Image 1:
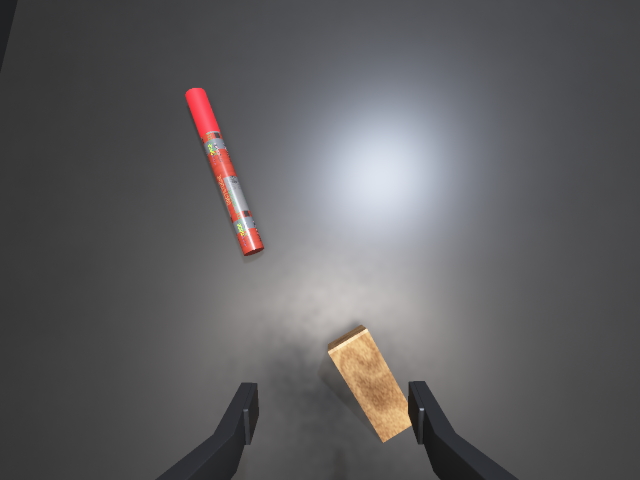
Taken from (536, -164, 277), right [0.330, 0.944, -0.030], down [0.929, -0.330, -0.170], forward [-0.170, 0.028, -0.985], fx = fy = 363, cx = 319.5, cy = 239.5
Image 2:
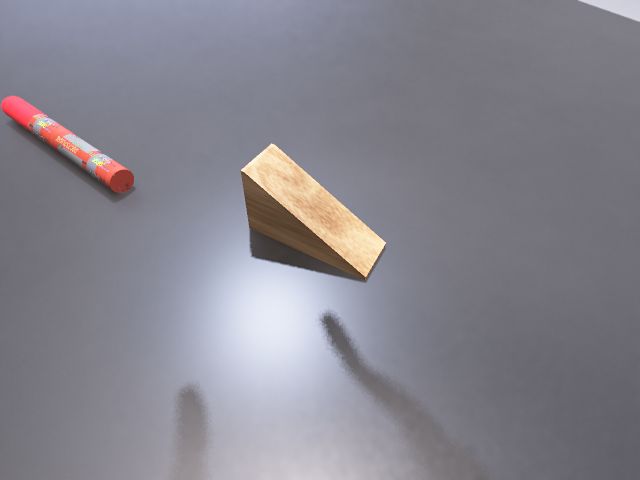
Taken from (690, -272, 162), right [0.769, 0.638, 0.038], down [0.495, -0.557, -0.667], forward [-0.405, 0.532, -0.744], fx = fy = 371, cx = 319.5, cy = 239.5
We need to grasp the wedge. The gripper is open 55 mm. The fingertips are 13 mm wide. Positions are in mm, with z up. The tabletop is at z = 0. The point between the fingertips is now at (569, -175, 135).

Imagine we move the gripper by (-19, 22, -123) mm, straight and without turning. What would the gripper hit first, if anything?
Nothing

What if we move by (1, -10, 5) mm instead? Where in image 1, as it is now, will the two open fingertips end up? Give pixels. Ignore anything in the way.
(229, 415) and (384, 414)

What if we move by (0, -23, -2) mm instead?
(201, 418) and (348, 417)
